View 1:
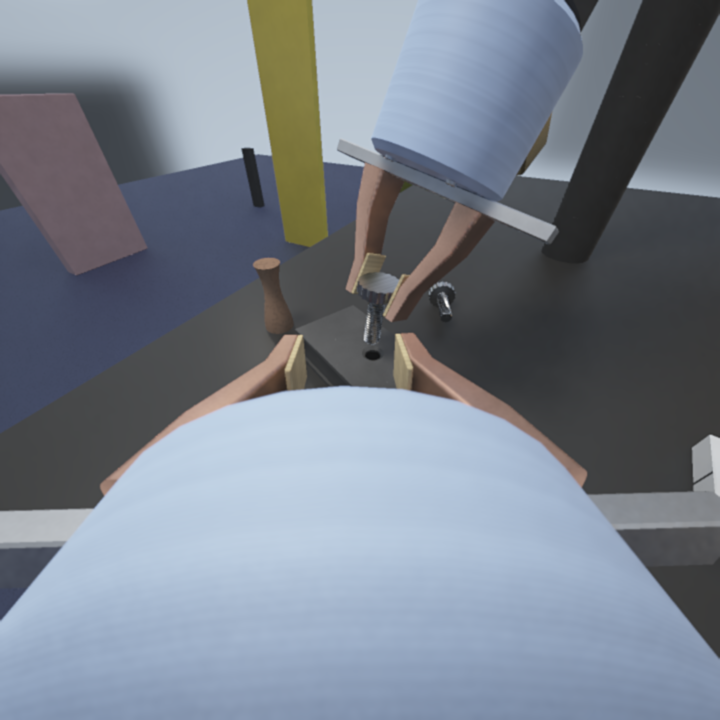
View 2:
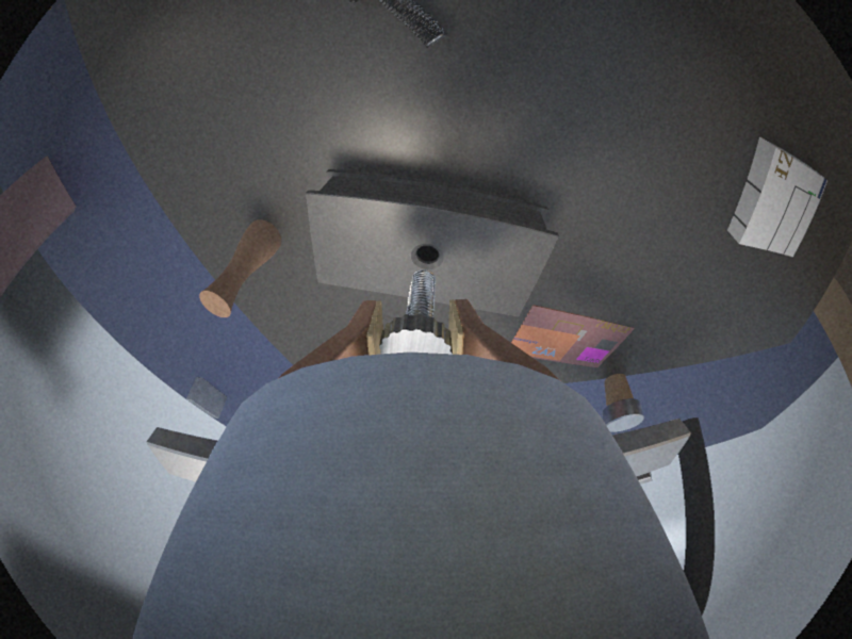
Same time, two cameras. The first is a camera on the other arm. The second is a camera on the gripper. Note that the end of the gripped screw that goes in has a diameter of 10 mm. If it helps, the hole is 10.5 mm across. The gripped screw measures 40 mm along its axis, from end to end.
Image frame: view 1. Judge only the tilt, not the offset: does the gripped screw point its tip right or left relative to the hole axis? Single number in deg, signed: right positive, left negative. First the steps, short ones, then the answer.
Tip at (371, 340)
30 mm back along its center line: (377, 298)
If it were straight, that would be at (373, 298)
The difference has a component of 4.5 px right
At about 1.78 px/mm, that's 4.5 / 1.78 = 2.5 mm
Its rear end leans asin(2.5 / 30) = 5° that way, so its tip points left
=> -5
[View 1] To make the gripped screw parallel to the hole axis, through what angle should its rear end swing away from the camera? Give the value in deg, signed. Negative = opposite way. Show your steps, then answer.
If it were straight, the gripped screw would be seen about 51° from end-on
It's seen about 52° from end-on
Its rear end leans 52 - 51 = 1° away from the camera, so its tip points toward the camera
=> -1
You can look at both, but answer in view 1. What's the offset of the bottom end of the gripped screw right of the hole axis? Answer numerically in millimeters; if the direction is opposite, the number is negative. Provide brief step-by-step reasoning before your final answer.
Tip at (371, 340), hole at (372, 353)
Gap along the axis ≈ 12.2 mm
Pushed straight in, it lands at (370, 354)
Its miss has a component of 1.8 px left
Scale that way ≈ 1.53 px/mm
Offset = 1.8 / 1.53 = 1.2 mm
=> -1.2
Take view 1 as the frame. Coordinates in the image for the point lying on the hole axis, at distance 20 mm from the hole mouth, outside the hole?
(373, 328)
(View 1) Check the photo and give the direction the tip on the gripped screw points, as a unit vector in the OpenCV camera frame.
[-0.09, 0.75, 0.65]
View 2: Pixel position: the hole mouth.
(427, 257)
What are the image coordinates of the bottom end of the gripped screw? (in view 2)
(423, 278)
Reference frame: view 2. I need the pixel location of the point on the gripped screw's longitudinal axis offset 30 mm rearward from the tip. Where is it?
(417, 331)
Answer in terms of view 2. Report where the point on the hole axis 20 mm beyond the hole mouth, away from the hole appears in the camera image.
(421, 288)
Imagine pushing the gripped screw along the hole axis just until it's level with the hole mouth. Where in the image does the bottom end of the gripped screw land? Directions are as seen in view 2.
(427, 260)
